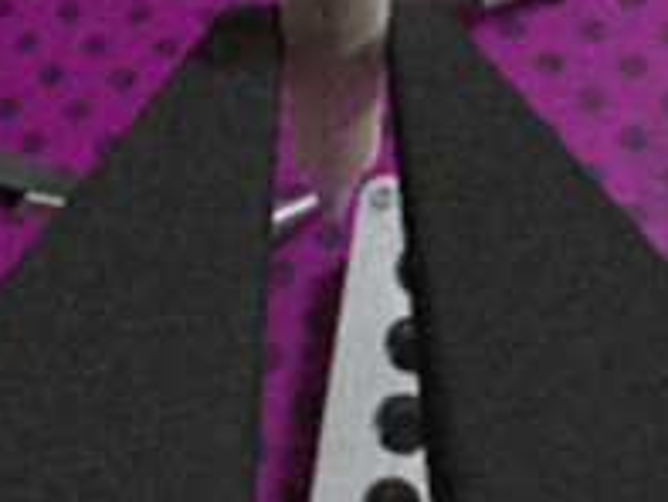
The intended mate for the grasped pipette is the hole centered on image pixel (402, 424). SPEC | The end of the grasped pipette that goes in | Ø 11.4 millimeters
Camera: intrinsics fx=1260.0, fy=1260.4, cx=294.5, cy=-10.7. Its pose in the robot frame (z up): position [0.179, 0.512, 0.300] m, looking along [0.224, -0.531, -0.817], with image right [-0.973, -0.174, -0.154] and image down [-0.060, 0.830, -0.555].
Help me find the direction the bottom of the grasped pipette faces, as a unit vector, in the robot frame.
[0.13, 0.04, -0.99]
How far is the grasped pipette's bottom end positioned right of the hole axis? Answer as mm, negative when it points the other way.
-0.9
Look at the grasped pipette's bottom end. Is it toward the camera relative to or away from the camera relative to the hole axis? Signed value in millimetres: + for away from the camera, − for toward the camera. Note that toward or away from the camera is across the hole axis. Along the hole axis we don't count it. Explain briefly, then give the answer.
Bottom at (333, 218), hole at (402, 424)
Gap along the axis ≈ 73.0 mm
Pushed straight in, it lands at (377, 357)
Its miss has a component of 71.0 px away from the camera
Scale that way ≈ 4.79 px/mm
Offset = 71.0 / 4.79 = 14.8 mm
=> 14.8
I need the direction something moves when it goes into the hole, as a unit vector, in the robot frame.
[0.00, 0.00, -1.00]
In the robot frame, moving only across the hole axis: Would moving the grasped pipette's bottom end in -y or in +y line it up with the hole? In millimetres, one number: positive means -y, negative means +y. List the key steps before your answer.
Move right ≈ 0.9 mm, along [-0.90, -0.43, 0.00]
Move away from the camera ≈ -14.8 mm, along [0.43, -0.90, 0.00]
y: 0.9 × -0.43 + -14.8 × -0.9 = 12.9 mm
=> -12.9
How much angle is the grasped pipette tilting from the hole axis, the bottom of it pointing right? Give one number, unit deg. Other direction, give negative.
-8
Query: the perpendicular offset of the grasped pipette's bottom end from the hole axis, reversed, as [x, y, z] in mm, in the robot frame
[-7.1, 13.0, 0.0]
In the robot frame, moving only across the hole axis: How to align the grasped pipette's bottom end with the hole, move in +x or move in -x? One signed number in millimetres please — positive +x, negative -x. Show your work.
Move right ≈ 0.9 mm, along [-0.90, -0.43, 0.00]
Move away from the camera ≈ -14.8 mm, along [0.43, -0.90, 0.00]
x: 0.9 × -0.9 + -14.8 × 0.43 = -7.2 mm
=> -7.2
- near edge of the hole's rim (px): (412, 454)
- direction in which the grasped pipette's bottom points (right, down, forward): [0.02, 0.57, 0.82]
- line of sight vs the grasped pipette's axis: 25°
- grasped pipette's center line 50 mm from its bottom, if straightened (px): (284, 65)
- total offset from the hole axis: 14.8 mm
